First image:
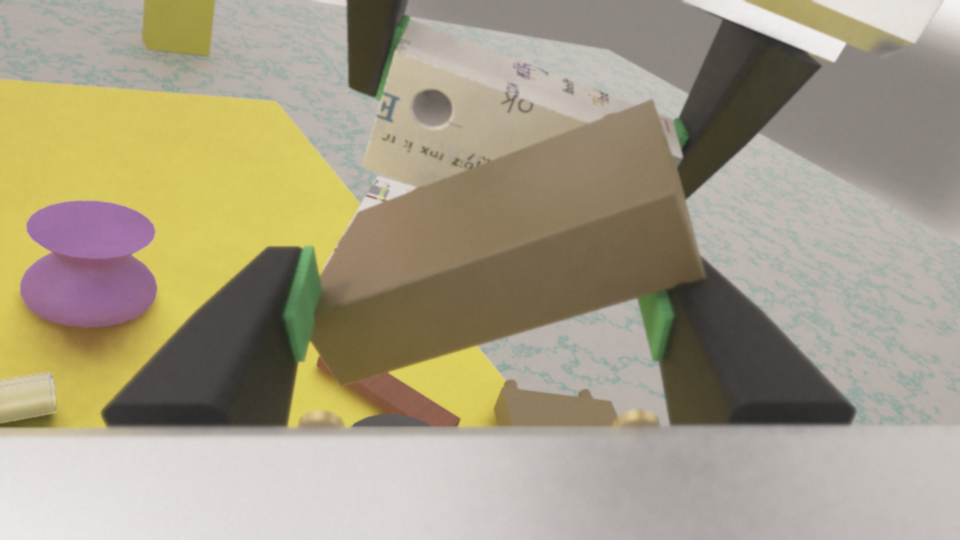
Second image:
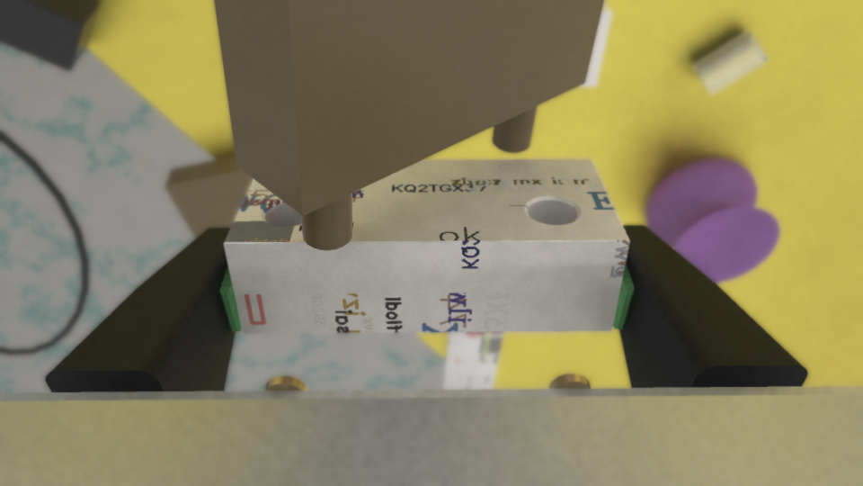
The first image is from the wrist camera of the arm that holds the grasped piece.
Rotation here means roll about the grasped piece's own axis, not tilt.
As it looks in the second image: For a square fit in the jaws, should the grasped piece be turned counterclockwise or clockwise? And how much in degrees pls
Clockwise, 24.7 degrees

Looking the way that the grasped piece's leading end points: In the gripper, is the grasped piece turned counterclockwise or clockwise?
Counterclockwise

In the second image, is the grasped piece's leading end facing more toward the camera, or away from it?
Away

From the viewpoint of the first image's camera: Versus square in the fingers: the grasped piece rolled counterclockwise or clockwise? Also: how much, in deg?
Counterclockwise, 24.7 degrees
